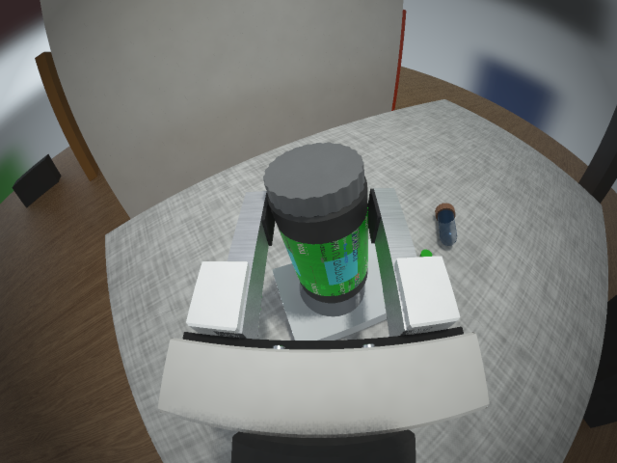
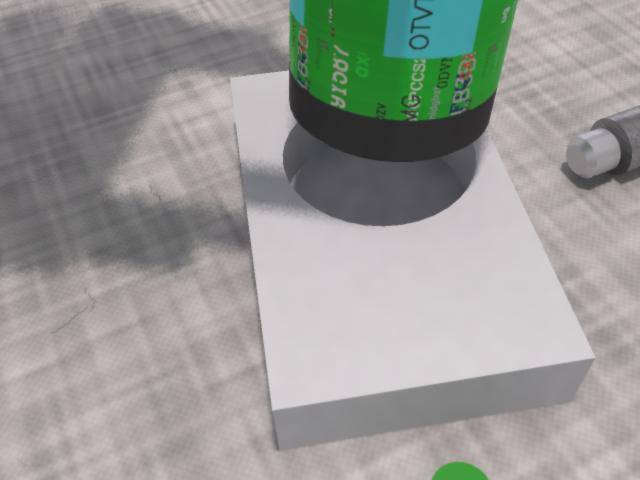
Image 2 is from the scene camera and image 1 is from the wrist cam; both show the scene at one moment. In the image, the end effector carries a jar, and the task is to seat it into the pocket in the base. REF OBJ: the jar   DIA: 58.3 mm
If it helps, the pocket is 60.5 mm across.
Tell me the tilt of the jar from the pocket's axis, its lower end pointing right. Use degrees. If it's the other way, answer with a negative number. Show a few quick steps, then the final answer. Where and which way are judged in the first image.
Lower end at x=333, y=273
50 mm back along its center line: x=326, y=234
If it were straight, that would be at x=337, y=236
The difference has a component of 11.4 px left
At about 1.44 px/mm, that's 11.4 / 1.44 = 7.9 mm
Its top leans asin(7.9 / 50) = 9° that way, so its lower end points right
=> 9

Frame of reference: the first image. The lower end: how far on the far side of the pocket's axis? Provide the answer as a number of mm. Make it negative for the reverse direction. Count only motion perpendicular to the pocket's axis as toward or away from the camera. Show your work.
The first image: lower end at x=333, y=273, pocket at x=332, y=285
The second image: lower end at x=388, y=107, pocket at x=378, y=153
Let g be the gap along the axis, d the offset away from the first image's camera, and s the offset to the right in the first image
s ≈ -0.3 mm
In the first image it looks 10.6 mm out along the axis: 0.47 g + 0.88 d = 10.6
In the second image it looks 13.3 mm out along the axis: 0.73 g - 0.16 d - 0.67 s = 13.3
Solving: g = 18.4 mm, d = 2.2 mm
=> 2.2

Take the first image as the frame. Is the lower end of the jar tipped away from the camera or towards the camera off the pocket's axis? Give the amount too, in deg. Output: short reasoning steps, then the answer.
If it were straight, the jar would be seen about 31° from end-on
It's seen about 33° from end-on
Its top leans 33 - 31 = 2° away from the camera, so its lower end points towards the camera
=> 2° towards

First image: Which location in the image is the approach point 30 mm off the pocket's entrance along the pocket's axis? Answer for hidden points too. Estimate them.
x=334, y=268

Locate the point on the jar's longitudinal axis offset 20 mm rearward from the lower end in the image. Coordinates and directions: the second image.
x=396, y=44

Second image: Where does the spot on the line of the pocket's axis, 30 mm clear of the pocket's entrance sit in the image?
x=382, y=74

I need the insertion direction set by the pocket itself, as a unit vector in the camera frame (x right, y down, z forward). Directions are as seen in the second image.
[0.03, 0.64, 0.77]

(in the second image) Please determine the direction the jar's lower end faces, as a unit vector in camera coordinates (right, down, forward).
[-0.04, 0.74, 0.67]

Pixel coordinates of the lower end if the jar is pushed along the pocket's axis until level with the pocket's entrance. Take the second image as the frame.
x=385, y=154

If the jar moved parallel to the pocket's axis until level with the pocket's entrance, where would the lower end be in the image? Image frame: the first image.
x=332, y=283
